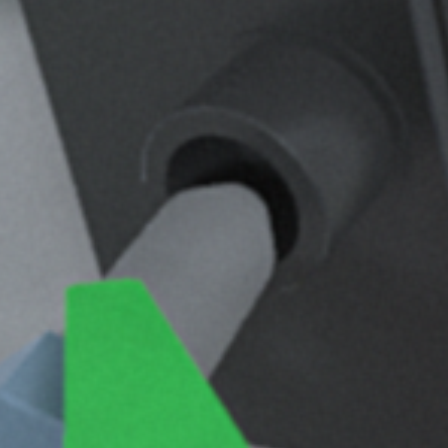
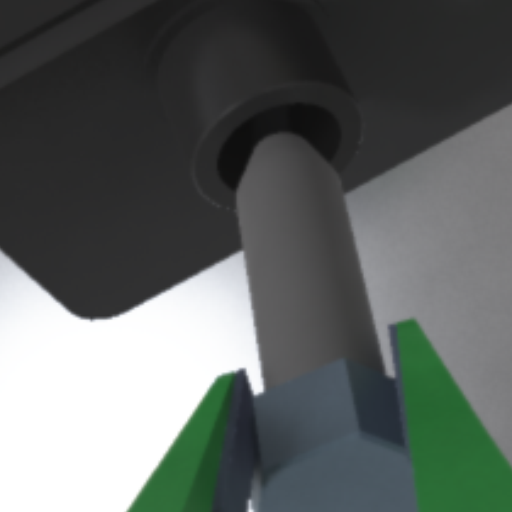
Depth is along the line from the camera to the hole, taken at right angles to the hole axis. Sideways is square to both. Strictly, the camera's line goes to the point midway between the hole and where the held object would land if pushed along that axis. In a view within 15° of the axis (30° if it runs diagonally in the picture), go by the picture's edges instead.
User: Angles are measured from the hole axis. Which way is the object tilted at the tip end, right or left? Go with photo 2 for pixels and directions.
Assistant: Right

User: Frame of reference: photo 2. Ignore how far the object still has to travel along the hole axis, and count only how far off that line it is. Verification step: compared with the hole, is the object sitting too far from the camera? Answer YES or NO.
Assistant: NO

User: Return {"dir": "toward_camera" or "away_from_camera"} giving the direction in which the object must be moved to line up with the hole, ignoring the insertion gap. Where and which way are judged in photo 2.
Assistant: {"dir": "away_from_camera"}

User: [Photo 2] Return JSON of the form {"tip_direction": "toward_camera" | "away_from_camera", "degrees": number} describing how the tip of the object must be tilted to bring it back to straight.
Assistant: {"tip_direction": "toward_camera", "degrees": 13}

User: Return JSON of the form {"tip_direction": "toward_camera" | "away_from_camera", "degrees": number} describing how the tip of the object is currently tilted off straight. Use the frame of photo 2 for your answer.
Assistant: {"tip_direction": "away_from_camera", "degrees": 13}

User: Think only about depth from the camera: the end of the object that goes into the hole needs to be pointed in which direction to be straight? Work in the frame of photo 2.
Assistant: Toward the camera
